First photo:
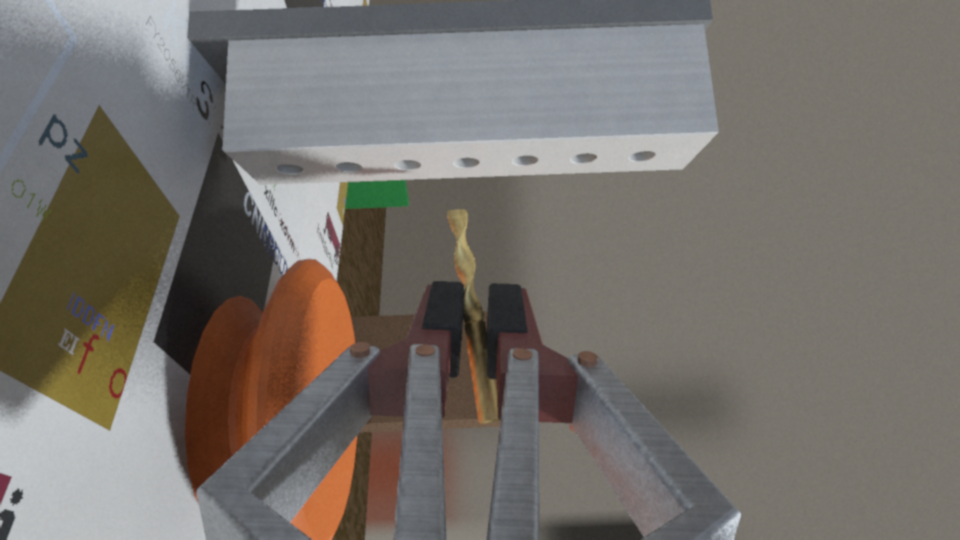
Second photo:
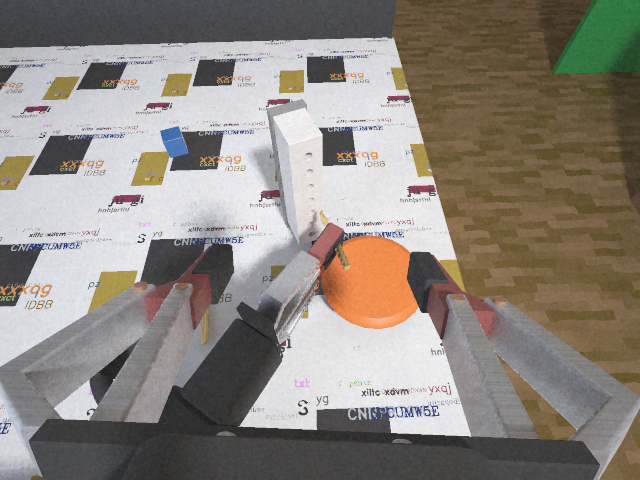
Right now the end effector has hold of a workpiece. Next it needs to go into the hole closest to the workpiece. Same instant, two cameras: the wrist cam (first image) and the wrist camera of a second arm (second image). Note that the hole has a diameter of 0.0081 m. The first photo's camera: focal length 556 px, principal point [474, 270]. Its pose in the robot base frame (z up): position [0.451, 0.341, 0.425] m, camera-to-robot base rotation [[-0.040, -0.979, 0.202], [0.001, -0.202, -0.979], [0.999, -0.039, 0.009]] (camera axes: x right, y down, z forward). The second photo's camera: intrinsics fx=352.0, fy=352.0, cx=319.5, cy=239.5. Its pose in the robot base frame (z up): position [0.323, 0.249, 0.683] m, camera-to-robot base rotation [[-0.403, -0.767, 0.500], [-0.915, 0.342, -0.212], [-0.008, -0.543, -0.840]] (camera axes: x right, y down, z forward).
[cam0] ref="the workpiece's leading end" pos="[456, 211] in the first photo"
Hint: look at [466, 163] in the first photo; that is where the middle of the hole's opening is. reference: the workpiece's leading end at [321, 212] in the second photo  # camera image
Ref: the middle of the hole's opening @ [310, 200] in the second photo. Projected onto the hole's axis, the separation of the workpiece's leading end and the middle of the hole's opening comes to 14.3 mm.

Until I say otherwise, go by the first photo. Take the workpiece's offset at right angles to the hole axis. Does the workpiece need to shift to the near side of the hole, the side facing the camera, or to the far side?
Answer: near
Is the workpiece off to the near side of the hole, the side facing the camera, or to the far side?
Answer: far
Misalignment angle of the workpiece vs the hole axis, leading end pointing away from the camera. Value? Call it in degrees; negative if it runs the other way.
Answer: +5
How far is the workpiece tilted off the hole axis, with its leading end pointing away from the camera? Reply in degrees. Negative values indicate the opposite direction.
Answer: +5
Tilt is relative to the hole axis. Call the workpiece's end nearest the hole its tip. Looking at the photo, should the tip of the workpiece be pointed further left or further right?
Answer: It should be pointed further right.
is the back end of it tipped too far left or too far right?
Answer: right
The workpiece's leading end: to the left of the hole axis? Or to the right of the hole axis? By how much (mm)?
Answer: 3.6 mm left
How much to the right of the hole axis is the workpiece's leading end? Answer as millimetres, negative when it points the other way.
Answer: -3.6
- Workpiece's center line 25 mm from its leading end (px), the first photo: [468, 285]
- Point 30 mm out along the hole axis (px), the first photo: [470, 255]
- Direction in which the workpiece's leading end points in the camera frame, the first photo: [-0.15, -0.95, 0.28]
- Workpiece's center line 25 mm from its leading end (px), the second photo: [330, 231]
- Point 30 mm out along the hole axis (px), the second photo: [323, 224]
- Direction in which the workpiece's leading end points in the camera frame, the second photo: [-0.32, -0.73, 0.61]
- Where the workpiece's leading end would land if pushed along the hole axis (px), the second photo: [315, 201]
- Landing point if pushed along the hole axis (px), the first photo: [455, 169]
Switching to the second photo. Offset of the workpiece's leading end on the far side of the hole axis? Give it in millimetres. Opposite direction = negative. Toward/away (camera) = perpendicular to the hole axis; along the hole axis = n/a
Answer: +4.9
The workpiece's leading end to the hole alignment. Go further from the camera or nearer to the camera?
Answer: Nearer
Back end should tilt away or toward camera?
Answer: away
